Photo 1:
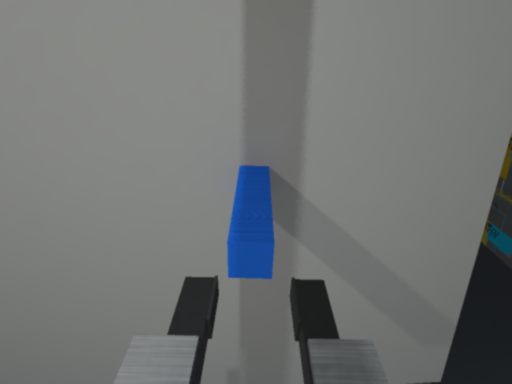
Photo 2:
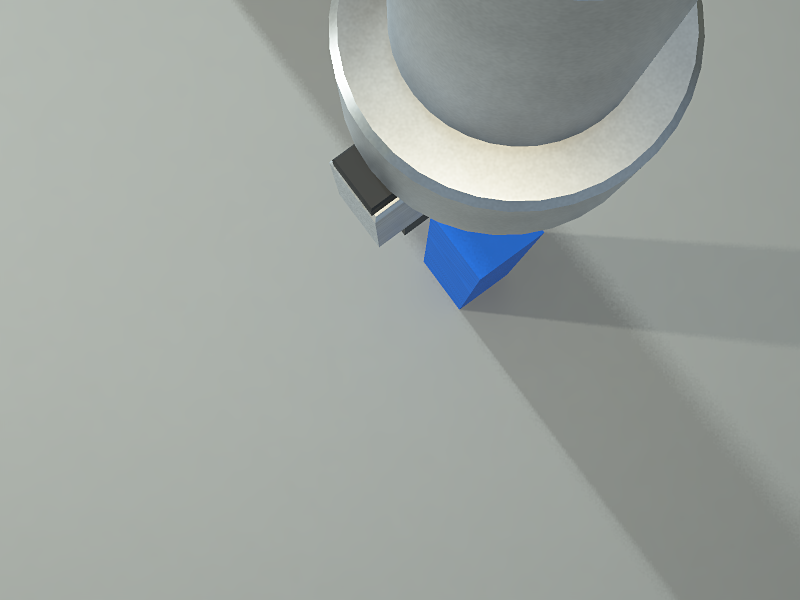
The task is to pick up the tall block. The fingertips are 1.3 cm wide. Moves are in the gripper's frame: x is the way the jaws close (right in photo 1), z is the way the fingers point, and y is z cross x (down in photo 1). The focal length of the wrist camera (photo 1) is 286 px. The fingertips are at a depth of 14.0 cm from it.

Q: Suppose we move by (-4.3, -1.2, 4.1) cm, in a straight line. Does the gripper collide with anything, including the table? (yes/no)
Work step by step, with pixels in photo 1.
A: Path of the gripper's tip: (254, 285) to (183, 217)
Height above the table: 15.5 cm to 11.5 cm
Nothing is in the way.
Answer: no

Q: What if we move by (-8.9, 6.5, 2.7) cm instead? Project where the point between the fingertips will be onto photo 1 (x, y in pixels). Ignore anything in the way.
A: (121, 323)

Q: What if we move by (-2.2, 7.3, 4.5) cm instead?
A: (223, 311)
